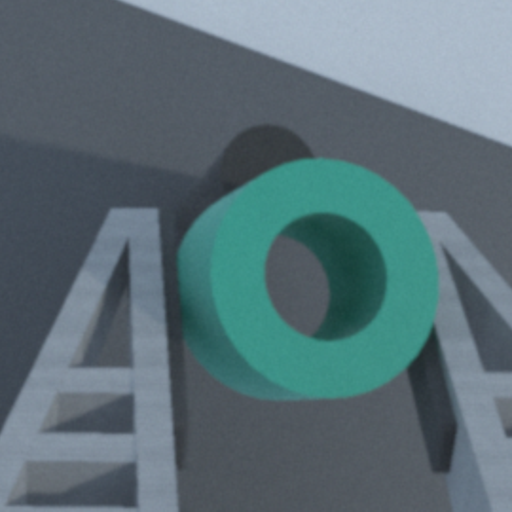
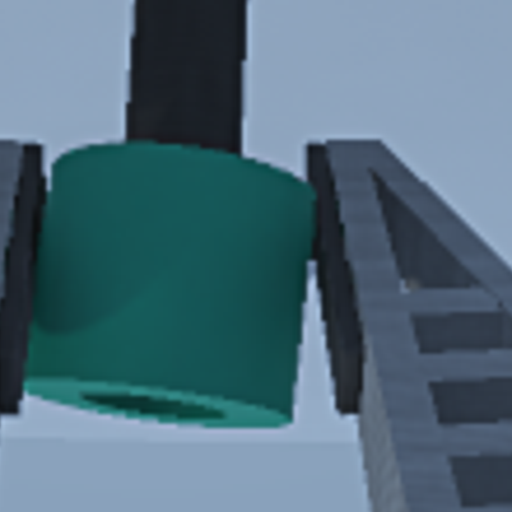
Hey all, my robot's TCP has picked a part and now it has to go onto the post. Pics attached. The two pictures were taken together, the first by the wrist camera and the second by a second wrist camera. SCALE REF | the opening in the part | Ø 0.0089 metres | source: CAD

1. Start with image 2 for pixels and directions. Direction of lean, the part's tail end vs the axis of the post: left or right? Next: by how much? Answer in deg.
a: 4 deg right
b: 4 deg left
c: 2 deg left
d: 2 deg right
b
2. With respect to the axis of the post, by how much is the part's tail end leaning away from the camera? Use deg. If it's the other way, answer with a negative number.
-1
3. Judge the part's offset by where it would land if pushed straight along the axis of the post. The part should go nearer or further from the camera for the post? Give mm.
Further, 10 mm.
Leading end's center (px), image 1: x=274, y=291
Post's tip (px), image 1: x=269, y=172
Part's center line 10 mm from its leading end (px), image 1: x=309, y=281
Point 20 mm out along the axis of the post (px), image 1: x=319, y=124
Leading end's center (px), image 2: x=184, y=181
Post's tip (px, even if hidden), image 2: x=180, y=181
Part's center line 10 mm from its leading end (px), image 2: x=163, y=337
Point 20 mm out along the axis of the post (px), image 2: x=164, y=472
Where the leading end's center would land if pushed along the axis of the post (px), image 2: x=186, y=144
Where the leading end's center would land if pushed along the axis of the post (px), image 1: x=268, y=294
